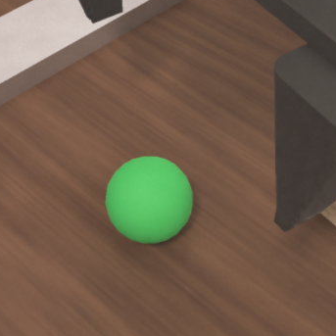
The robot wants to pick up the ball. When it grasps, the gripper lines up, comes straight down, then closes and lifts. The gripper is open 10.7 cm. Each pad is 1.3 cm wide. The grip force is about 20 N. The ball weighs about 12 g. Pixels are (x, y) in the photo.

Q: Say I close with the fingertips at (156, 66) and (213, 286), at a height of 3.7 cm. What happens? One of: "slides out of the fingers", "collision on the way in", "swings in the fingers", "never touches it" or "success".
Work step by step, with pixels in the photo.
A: Way in: clear.
Between the pads: nothing. They close 0.5 cm short of it.
Answer: never touches it
